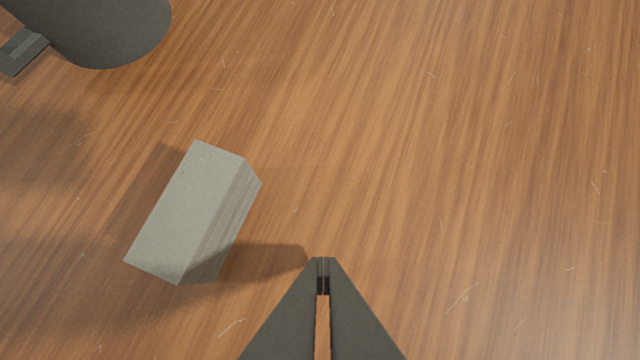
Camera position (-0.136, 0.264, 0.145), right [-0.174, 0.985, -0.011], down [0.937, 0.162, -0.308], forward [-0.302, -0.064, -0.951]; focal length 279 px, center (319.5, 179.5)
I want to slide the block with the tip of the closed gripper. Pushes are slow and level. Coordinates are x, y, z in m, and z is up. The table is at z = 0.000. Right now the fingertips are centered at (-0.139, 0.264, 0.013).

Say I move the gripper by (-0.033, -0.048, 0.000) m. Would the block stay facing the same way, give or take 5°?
No
